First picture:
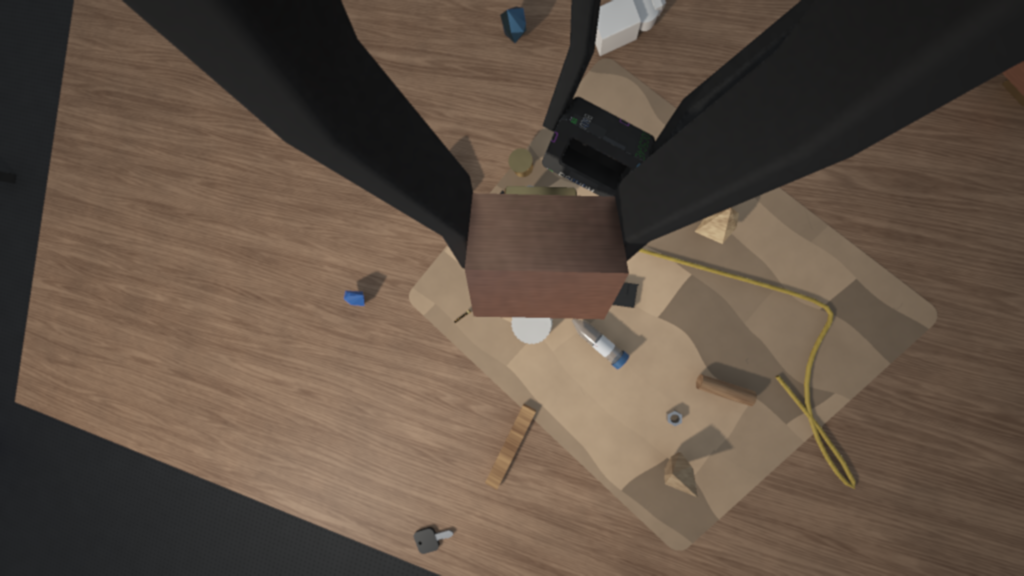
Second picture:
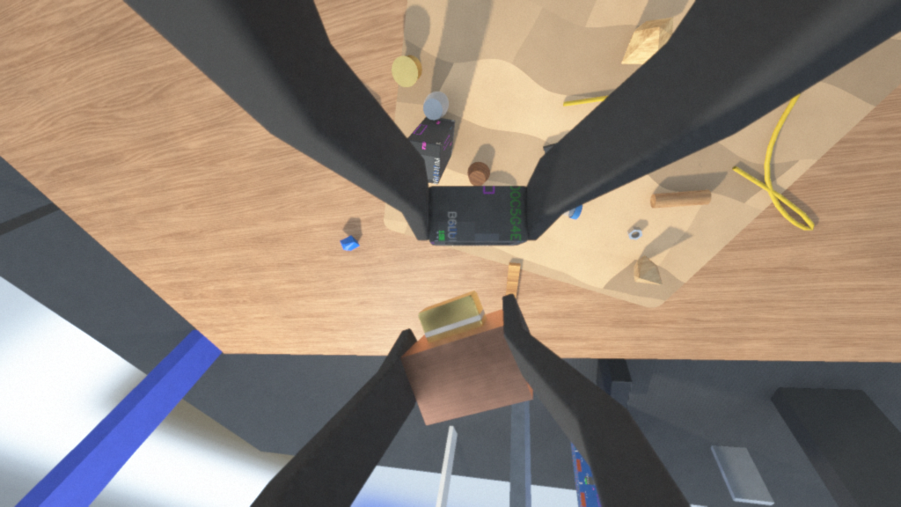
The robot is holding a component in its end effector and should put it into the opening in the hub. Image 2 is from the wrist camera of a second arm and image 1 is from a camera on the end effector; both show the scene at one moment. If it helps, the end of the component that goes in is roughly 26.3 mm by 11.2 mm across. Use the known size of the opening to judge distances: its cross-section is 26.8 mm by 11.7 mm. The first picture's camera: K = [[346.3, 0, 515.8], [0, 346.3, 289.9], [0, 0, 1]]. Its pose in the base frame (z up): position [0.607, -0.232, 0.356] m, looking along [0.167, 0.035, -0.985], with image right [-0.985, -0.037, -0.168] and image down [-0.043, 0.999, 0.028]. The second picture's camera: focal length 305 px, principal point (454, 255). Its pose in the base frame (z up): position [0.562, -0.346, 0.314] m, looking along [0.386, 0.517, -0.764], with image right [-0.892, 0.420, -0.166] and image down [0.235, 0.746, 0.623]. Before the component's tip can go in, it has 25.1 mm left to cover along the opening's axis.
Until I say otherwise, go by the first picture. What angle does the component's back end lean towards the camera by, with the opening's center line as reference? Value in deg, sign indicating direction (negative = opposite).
-3
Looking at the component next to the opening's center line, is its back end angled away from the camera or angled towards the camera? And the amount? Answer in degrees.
Away, 3 degrees
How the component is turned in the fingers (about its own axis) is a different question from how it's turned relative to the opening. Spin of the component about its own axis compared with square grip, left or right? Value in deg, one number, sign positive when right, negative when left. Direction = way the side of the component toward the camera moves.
0
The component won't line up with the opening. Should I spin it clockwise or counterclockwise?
Spin it 15° clockwise.
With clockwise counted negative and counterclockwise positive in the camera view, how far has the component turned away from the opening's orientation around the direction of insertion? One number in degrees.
+15°
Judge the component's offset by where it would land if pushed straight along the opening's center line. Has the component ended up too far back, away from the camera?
Yes
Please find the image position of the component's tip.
(539, 197)
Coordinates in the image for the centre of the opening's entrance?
(594, 166)
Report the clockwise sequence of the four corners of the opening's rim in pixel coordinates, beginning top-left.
(571, 138), (631, 170), (616, 192), (559, 162)
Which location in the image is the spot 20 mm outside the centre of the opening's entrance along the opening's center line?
(582, 194)
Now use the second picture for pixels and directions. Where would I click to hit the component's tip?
(446, 301)
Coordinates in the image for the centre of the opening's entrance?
(478, 243)
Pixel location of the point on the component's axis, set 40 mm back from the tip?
(479, 386)
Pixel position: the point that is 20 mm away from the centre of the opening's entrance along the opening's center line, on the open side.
(479, 291)
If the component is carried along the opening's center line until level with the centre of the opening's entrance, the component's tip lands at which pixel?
(446, 245)
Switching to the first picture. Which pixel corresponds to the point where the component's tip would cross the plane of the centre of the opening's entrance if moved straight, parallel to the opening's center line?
(558, 163)
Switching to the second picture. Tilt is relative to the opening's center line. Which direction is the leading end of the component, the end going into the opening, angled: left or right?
left
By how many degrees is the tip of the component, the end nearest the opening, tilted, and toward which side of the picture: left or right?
21° to the left
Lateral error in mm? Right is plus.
-14 mm
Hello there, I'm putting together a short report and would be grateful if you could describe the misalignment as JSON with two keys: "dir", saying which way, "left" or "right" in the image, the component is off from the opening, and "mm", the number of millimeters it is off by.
{"dir": "left", "mm": 14}
